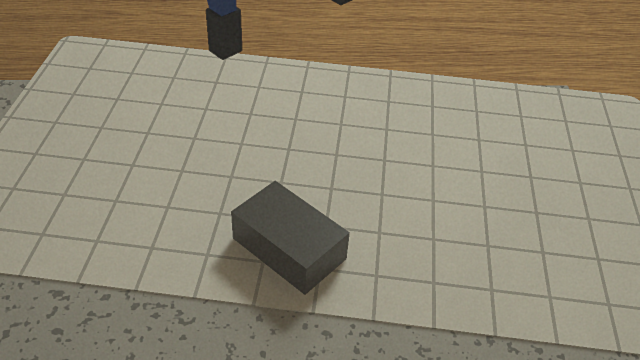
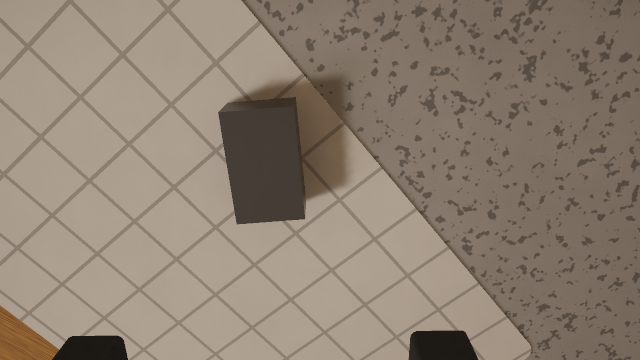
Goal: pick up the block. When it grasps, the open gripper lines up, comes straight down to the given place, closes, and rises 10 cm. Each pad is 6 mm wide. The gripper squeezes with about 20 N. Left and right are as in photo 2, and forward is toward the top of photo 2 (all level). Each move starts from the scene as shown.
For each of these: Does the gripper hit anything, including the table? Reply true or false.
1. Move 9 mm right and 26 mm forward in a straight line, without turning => false
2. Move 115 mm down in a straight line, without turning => false
